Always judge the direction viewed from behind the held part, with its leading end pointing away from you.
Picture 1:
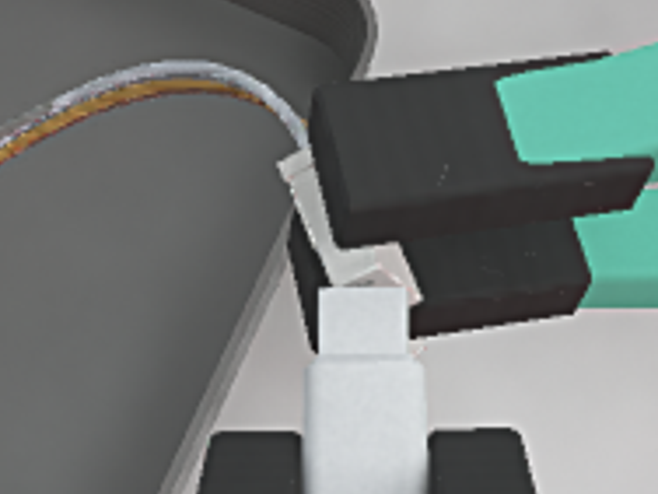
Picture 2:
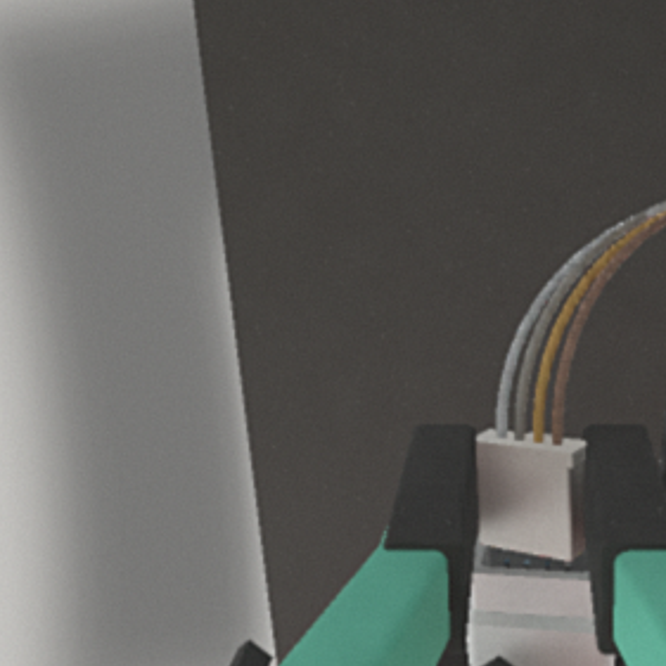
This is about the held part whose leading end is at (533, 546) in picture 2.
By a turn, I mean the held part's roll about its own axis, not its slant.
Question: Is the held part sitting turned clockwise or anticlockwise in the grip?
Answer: Clockwise
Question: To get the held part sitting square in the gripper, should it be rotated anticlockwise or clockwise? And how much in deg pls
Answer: Anticlockwise, 29.6°
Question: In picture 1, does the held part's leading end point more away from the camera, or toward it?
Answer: Toward
